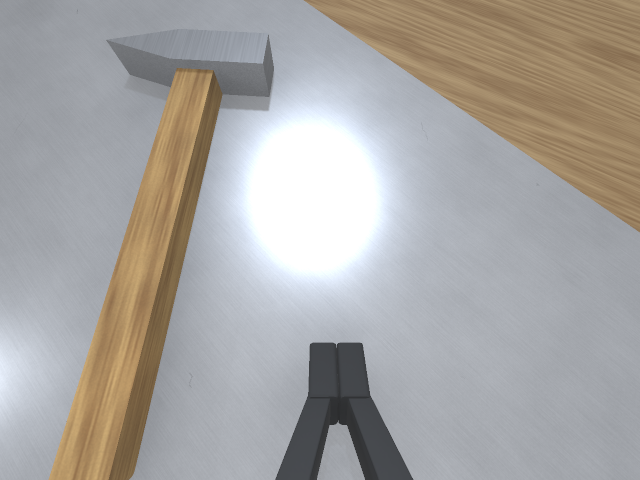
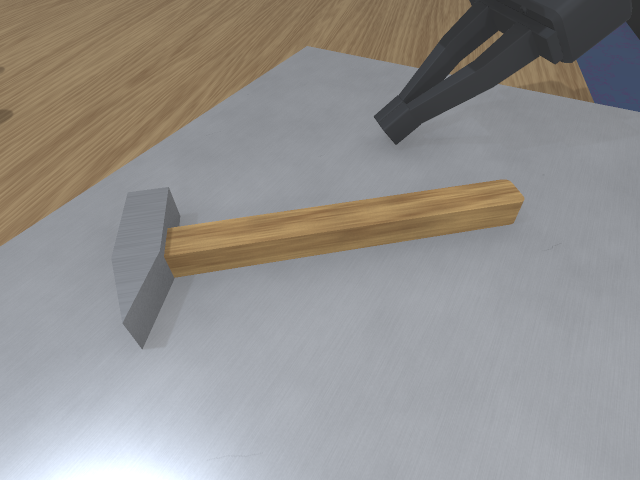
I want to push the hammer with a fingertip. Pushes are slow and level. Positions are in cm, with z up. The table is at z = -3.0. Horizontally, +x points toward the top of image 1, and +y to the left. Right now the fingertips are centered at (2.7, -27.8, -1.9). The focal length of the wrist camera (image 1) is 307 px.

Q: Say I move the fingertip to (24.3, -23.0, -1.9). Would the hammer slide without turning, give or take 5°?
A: No.

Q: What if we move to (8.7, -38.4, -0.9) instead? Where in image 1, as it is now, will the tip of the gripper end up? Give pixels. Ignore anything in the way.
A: (568, 216)
